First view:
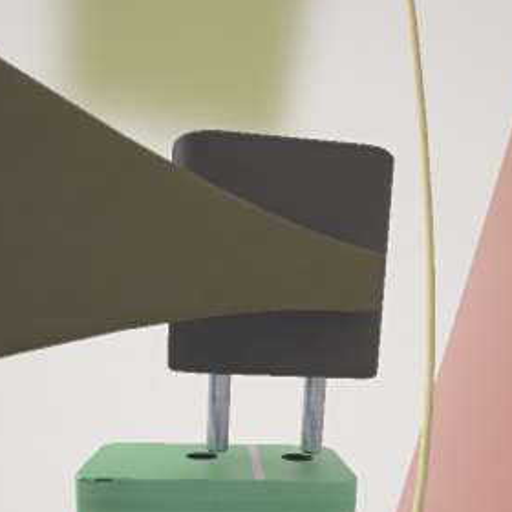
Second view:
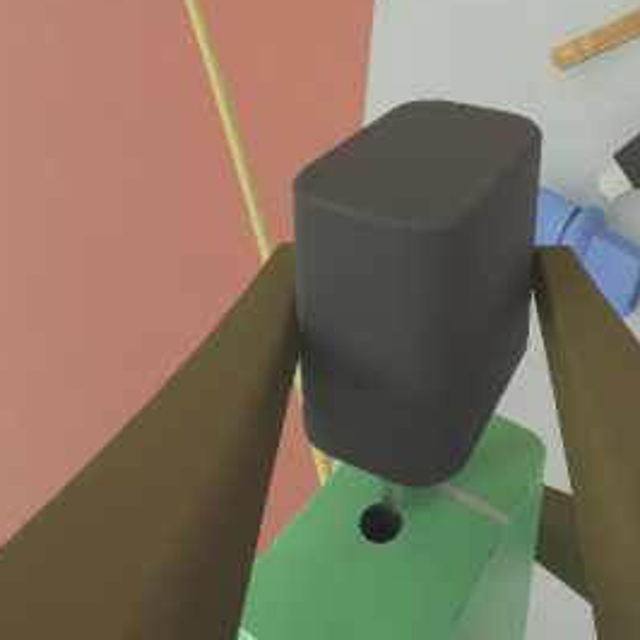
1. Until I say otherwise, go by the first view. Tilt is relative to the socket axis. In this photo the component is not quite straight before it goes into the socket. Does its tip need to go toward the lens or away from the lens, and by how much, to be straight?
Away from the lens, 2°
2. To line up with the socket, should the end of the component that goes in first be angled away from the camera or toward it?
away
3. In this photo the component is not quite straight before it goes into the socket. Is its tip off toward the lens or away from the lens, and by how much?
Toward the lens, 2°
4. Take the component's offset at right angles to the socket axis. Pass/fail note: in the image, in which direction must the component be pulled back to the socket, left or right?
Left
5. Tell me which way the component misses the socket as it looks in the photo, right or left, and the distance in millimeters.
Right, 2.9 millimeters
